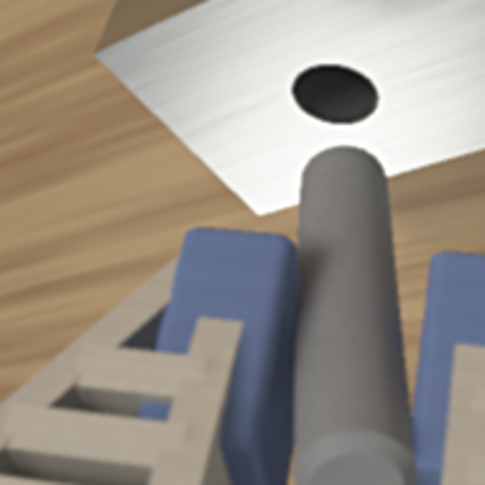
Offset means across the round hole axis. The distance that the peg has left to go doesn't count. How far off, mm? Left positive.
-2.2 mm
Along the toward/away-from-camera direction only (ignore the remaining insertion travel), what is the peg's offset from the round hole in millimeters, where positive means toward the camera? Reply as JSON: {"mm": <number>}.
{"mm": 2.2}
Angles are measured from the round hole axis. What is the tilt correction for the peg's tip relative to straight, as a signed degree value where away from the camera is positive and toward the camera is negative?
-21°
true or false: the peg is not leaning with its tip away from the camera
false
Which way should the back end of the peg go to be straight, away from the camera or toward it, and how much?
Away from the camera, 21 degrees.
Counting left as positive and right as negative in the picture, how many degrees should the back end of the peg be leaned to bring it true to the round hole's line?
6°
